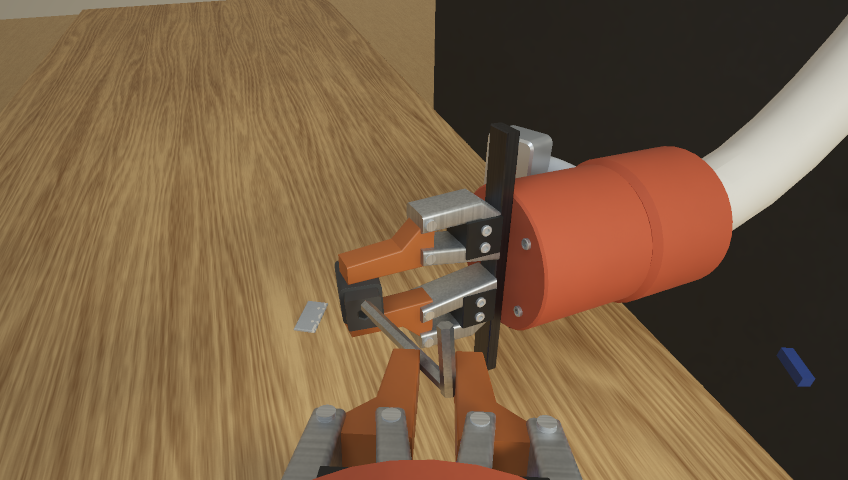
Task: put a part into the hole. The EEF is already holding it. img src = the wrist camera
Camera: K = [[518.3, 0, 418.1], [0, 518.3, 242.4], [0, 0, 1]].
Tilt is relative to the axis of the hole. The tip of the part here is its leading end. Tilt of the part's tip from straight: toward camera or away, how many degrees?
Away, 7°
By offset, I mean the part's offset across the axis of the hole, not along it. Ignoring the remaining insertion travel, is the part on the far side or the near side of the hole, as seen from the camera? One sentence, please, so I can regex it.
It is on the near side.
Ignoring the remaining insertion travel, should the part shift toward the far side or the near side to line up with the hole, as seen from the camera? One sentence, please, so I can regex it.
It should shift toward the far side.
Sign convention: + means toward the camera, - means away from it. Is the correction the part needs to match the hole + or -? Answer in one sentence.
The correction is -.
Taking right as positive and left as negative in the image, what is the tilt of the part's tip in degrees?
-17°
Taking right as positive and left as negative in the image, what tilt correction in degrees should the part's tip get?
17°
